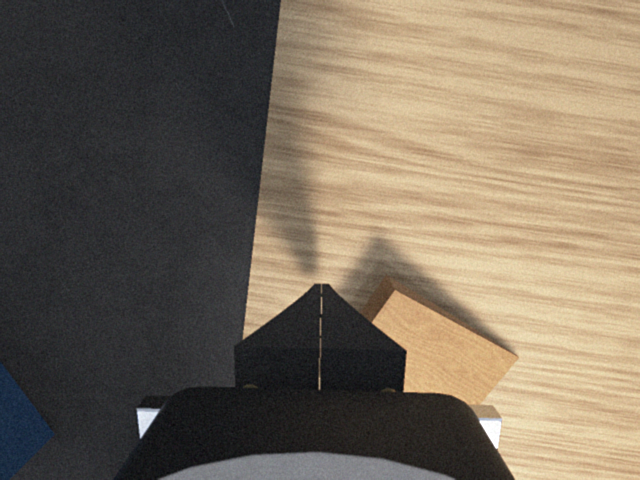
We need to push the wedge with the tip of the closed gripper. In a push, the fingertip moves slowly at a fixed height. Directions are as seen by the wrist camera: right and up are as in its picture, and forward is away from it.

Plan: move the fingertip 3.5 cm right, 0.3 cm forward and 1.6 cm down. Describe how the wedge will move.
It slides along with almost no turn.
